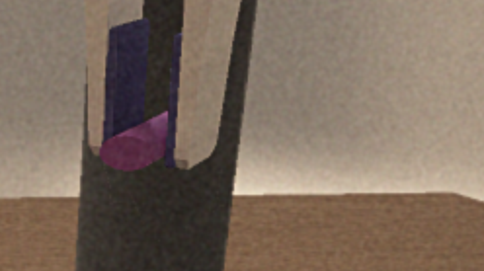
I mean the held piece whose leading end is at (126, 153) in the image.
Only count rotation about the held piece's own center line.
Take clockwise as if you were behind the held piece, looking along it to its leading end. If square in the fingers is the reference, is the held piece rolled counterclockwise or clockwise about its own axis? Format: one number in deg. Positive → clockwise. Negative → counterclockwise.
7
